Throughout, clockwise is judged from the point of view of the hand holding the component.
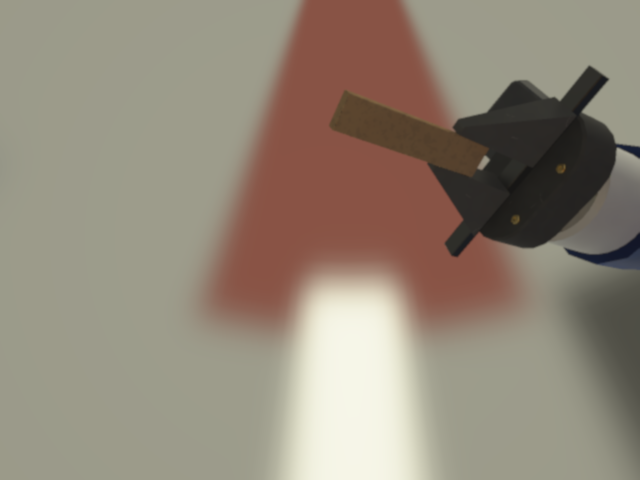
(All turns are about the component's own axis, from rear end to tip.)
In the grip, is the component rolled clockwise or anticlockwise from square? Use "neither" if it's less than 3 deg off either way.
clockwise
